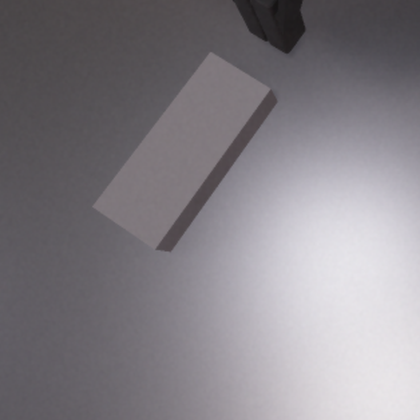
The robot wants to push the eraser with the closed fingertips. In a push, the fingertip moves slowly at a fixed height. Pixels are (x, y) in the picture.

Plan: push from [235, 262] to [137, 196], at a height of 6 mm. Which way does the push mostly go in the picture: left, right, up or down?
left

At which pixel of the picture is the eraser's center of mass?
[190, 150]

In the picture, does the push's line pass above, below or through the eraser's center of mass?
Below it

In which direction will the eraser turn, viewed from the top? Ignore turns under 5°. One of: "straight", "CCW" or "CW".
CW
